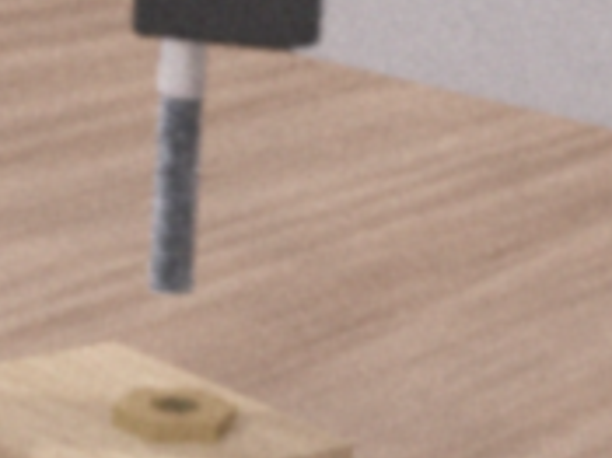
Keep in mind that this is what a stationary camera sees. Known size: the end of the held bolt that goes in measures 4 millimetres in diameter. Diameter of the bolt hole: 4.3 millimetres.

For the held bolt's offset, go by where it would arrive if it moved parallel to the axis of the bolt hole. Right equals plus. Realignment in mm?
1.0 mm

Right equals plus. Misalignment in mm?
-1.0 mm

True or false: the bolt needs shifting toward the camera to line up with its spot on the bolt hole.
True

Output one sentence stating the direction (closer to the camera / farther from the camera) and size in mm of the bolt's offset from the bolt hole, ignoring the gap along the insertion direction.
The bolt is 6.1 mm farther from the camera.

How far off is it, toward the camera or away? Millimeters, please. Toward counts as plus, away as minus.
-6.1 mm
